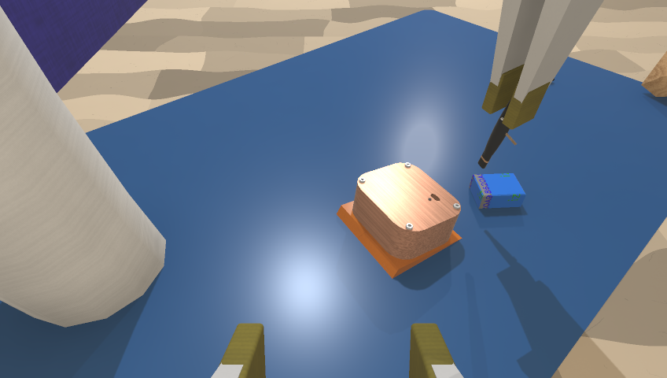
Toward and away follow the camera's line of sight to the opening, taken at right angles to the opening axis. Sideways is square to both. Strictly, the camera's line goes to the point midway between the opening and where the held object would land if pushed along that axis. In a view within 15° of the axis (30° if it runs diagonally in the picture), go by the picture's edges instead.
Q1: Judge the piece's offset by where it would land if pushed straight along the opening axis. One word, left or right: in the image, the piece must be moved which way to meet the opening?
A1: left
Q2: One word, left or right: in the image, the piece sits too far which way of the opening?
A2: right
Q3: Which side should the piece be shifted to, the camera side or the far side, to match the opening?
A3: The camera side, 25 mm.
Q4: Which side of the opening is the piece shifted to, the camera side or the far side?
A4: The far side, 25 mm.
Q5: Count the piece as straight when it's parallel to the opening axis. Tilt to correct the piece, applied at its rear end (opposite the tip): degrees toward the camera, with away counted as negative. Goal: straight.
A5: -11°
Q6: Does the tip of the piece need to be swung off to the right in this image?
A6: Yes.
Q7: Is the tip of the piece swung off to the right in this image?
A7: No.
